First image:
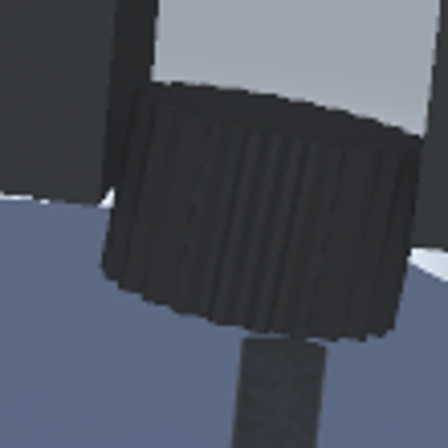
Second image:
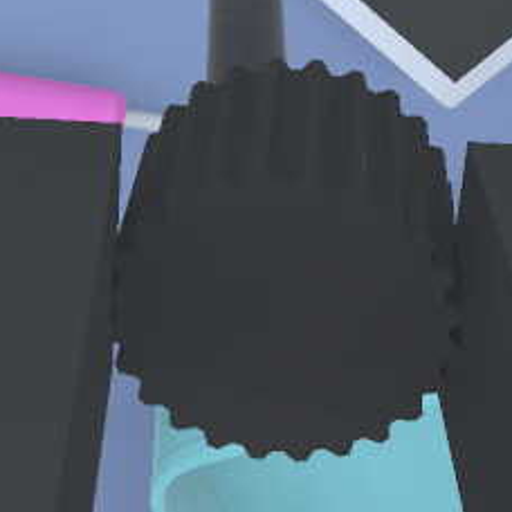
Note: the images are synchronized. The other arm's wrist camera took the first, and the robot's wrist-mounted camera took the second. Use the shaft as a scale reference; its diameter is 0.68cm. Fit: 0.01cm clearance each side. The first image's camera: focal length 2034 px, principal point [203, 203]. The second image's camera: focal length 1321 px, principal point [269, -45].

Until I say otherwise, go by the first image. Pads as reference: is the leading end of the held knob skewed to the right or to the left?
Left
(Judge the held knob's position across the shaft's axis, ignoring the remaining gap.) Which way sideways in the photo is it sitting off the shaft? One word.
left
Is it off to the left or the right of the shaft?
left
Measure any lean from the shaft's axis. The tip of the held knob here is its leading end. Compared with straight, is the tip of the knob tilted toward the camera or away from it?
The tip is tilted 4° away from the camera.
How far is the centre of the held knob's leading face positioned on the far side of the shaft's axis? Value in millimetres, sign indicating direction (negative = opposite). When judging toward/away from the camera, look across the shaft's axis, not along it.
1.2
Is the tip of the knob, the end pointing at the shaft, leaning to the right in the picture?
No
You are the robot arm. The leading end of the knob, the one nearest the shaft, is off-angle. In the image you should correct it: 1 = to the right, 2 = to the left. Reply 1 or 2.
1
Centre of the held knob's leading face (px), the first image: [247, 294]
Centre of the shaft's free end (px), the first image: [284, 344]
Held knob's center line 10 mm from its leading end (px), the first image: [272, 171]
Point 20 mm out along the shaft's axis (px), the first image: [312, 89]
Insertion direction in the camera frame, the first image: [-0.10, 0.99, 0.11]
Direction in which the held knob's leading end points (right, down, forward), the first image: [-0.19, 0.96, 0.18]
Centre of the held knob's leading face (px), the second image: [293, 196]
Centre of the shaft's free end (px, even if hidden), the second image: [248, 157]
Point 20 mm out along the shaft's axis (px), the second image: [251, 348]
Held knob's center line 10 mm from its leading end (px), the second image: [285, 280]
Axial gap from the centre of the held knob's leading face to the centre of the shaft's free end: 3.4 mm
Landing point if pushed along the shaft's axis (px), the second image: [291, 168]
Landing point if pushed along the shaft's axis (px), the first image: [242, 337]
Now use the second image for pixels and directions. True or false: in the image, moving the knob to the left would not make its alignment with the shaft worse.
True
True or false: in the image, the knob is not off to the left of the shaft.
True
